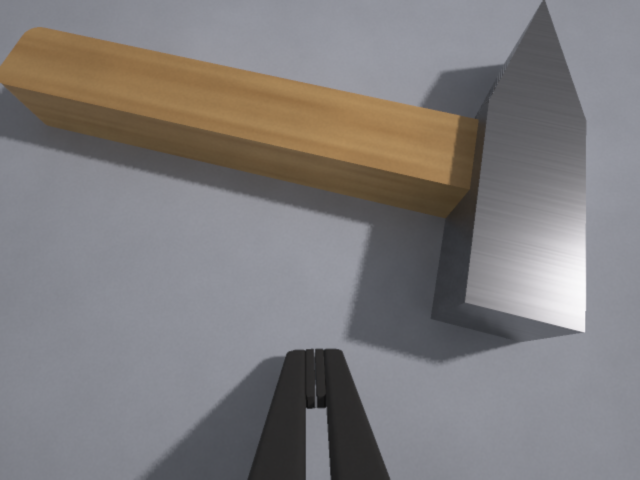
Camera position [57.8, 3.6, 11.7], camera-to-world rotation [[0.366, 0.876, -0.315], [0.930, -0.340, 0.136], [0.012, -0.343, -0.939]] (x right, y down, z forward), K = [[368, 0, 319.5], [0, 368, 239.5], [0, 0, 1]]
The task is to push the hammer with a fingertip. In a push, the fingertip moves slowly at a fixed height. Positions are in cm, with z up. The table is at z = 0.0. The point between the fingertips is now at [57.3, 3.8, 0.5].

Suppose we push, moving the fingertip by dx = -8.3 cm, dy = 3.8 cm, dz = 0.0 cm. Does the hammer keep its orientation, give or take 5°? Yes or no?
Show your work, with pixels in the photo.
The push goes from [314, 354] to [329, 99].
In the photo, it goes mostly up.
The center of mass is at [483, 179]. Projected to the push's height, it's at [473, 192].
The push's line passes left of the center of mass.
Pushing up, left of the center of mass, turns it clockwise.
Answer: No
